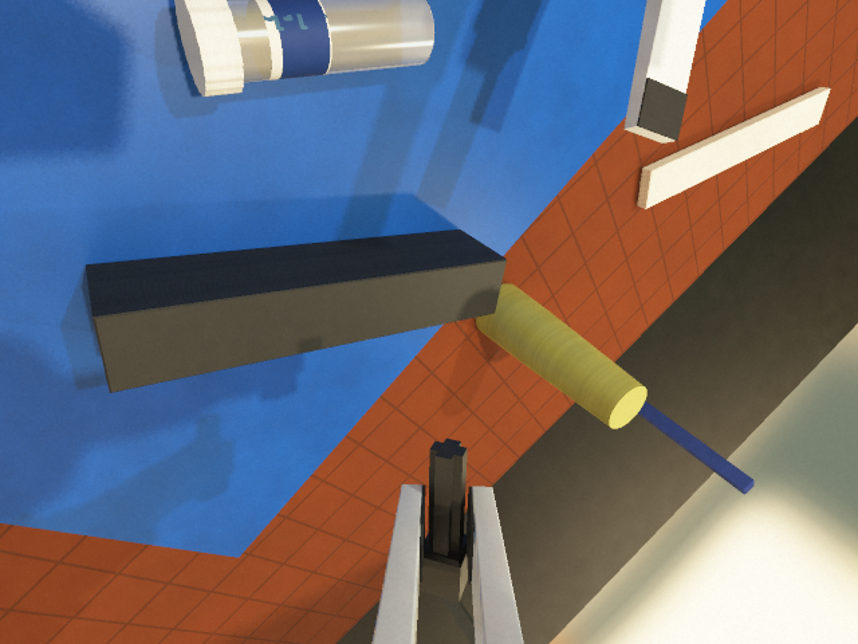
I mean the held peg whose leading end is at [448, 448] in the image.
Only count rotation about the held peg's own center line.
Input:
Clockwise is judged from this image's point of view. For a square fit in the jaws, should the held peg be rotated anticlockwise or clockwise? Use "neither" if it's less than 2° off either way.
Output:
anticlockwise
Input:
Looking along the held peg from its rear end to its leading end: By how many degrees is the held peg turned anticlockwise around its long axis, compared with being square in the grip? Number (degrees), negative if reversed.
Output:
18.6
